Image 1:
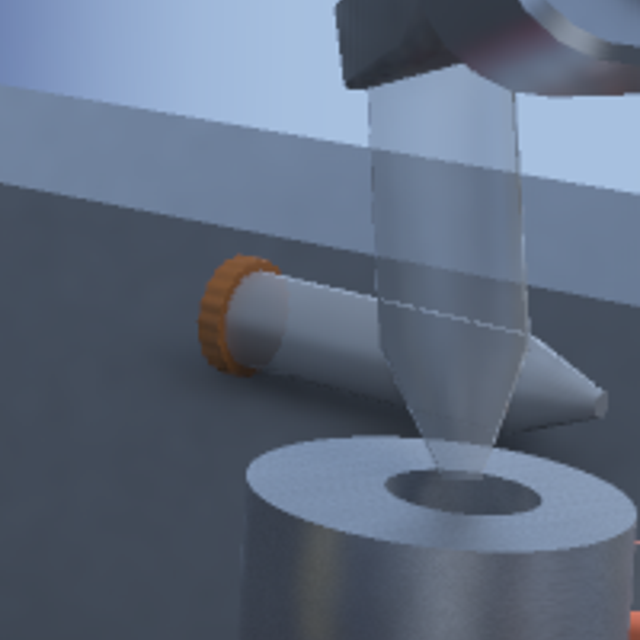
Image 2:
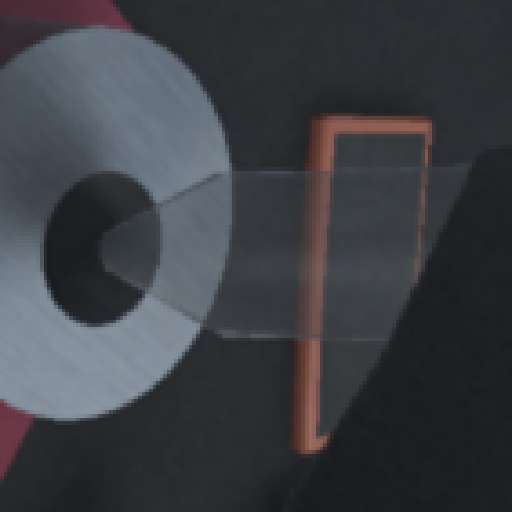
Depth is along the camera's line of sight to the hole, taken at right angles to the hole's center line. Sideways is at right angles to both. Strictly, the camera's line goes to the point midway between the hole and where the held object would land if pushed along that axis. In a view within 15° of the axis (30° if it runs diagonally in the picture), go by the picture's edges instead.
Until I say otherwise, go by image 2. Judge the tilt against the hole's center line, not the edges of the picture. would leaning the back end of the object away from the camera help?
no
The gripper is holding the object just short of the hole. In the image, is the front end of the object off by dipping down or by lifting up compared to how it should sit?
down
